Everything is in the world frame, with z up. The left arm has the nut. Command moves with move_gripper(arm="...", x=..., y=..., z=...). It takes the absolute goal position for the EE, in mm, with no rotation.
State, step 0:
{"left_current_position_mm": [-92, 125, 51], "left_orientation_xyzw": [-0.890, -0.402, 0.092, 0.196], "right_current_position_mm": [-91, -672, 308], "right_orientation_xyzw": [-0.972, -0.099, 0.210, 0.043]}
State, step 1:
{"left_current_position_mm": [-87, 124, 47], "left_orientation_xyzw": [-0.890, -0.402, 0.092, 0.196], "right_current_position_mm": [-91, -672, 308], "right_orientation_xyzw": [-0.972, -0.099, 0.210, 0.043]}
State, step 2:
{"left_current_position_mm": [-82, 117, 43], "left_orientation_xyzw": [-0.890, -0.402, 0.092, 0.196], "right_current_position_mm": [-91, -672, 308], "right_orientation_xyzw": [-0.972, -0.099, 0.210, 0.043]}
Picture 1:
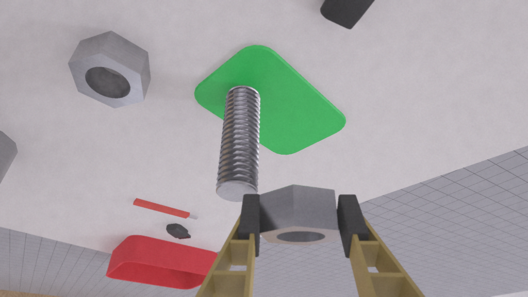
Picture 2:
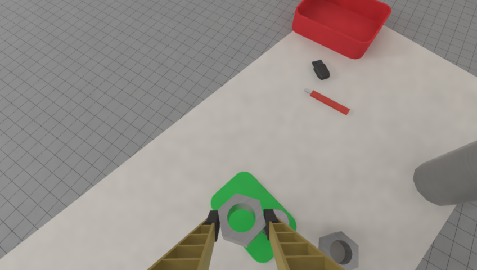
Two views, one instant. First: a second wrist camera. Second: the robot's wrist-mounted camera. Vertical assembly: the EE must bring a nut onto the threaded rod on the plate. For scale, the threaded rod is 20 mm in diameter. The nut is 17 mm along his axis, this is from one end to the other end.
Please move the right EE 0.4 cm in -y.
move_gripper(arm="right", x=-91, y=-676, z=308)
